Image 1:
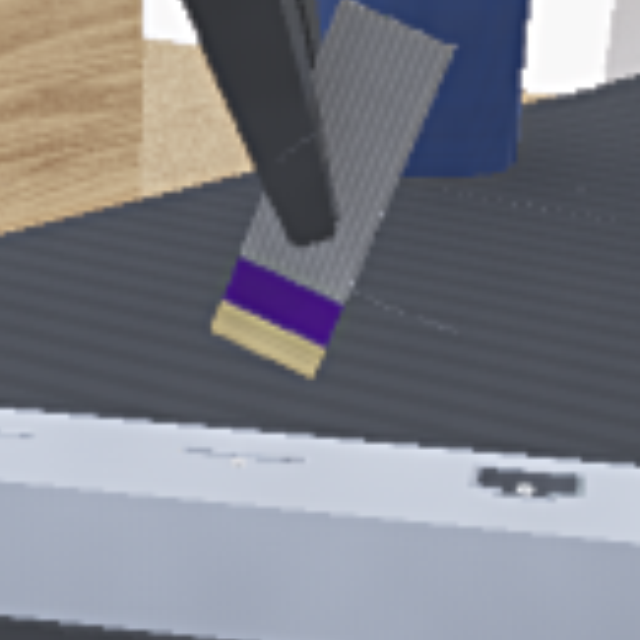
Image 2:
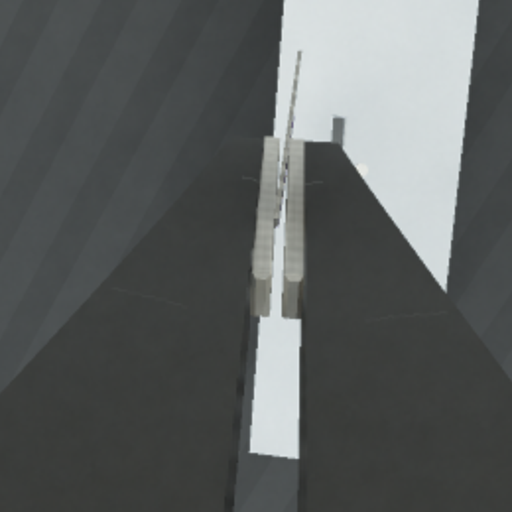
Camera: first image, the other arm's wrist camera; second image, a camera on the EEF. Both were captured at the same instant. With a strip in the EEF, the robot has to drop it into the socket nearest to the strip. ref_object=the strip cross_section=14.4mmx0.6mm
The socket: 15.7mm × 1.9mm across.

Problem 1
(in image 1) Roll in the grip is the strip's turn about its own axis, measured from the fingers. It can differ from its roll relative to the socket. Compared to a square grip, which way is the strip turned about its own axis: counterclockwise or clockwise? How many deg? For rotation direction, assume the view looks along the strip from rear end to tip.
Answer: 5 degrees clockwise
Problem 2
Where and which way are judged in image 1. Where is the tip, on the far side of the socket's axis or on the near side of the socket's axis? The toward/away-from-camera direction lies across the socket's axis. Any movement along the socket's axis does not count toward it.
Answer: far side
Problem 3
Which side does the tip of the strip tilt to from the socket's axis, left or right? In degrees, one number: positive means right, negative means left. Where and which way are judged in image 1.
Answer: -19
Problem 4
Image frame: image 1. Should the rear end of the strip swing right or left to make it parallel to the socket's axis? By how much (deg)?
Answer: 19 degrees left
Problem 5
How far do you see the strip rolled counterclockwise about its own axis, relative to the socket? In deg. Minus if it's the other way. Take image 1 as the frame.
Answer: -3
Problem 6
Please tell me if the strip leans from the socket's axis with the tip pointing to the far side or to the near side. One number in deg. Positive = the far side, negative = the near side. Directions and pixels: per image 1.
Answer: 4
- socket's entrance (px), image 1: [243, 454]
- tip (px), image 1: [261, 353]
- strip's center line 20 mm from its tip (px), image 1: [324, 202]
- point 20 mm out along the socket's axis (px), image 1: [252, 293]
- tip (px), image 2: [283, 176]
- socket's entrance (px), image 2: [335, 167]
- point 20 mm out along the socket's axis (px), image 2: [341, 203]
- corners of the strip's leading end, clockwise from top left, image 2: [289, 127], [293, 127], [278, 227], [274, 227]
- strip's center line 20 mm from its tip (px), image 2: [285, 161]
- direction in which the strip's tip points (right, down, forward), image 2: [0.06, 0.20, 0.98]
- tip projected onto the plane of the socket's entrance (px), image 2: [286, 160]
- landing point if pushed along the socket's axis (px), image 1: [256, 437]
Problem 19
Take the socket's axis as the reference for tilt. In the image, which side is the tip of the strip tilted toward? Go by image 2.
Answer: Left
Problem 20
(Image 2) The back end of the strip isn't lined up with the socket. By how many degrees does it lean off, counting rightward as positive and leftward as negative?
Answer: +2°
